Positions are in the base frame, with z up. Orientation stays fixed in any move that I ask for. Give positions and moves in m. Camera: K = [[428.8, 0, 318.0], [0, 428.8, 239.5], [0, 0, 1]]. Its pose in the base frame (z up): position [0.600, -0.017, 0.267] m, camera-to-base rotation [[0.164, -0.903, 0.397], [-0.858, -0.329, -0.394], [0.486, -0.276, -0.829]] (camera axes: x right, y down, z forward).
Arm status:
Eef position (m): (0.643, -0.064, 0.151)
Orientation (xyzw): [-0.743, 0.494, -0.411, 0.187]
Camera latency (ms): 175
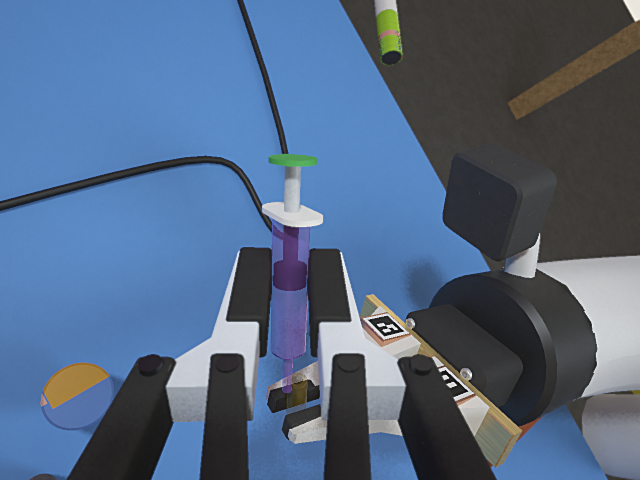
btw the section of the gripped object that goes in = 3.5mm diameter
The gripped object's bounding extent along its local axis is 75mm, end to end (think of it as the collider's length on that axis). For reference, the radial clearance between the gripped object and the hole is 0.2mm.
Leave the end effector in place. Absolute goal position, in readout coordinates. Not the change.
(0.643, -0.064, 0.151)

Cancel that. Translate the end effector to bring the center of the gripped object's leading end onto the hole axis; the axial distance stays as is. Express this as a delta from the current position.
(0.005, -0.004, -0.002)
